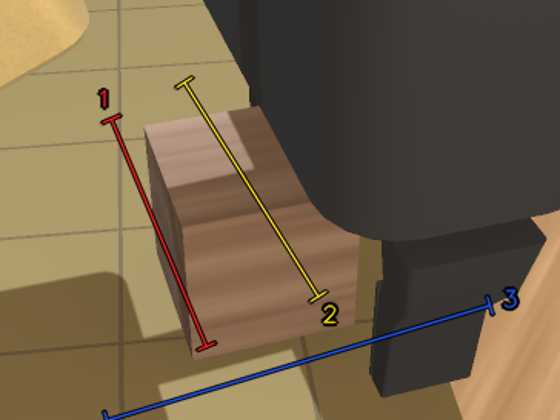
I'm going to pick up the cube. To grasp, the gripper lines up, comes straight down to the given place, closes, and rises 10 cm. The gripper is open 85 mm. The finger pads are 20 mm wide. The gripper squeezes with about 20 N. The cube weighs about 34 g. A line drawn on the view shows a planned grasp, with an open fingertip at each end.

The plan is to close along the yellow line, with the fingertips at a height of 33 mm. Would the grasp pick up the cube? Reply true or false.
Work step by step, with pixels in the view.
Open fingertips: (184, 82) and (318, 296)
Way in: clear.
The fingers overlap it by 5 mm from their tips.
Width at the pads: 39 mm
Once gripped, the pads press on it head-on.
Weight: about 34 g
Center of mass: (249, 225), 1 mm horizontally from the middle of where it's gripped
The pads can hold that.
Answer: true
